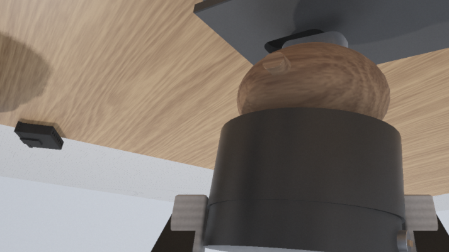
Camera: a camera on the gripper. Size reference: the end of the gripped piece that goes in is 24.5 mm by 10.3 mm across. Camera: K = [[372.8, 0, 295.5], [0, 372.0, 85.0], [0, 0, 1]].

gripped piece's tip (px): (314, 43)
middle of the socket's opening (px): (295, 43)
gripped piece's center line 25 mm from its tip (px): (310, 105)
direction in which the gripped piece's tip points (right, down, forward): [0.08, -0.89, 0.46]
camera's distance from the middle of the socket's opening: 14.4 cm
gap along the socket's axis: 3.4 mm
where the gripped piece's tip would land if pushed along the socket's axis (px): (314, 35)
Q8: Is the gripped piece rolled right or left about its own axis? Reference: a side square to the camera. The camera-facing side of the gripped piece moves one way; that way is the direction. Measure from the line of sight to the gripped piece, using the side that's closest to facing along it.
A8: left
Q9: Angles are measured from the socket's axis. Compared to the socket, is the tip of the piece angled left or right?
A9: Right.
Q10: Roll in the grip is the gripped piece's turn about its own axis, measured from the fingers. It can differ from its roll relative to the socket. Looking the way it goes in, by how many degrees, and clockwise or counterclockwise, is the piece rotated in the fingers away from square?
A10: It's rotated 26.9° counterclockwise away from square.
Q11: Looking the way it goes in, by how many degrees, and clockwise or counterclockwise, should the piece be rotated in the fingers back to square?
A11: It should be rotated 26.9° clockwise back to square.
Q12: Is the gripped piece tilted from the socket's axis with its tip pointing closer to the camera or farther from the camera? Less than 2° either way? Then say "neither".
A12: neither
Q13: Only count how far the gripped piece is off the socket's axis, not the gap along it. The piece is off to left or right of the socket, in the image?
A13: Right
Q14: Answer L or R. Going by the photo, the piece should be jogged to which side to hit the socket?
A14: L
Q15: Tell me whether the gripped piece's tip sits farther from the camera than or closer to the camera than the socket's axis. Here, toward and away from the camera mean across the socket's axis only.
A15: closer
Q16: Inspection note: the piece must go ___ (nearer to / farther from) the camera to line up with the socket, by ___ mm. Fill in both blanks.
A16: Farther from, 4.8 mm
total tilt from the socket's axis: 4.0°
